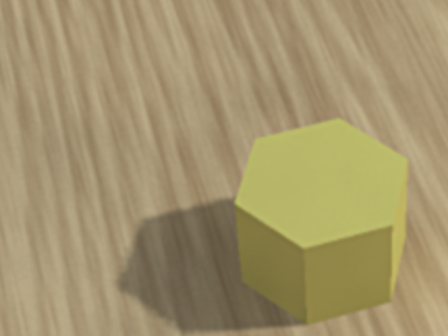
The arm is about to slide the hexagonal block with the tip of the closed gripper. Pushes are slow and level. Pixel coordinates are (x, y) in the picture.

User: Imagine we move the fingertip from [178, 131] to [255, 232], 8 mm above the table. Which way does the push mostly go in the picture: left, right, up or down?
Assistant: down

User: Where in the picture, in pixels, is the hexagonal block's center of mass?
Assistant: [323, 221]

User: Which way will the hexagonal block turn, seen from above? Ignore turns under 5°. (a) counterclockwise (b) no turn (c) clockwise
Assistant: a
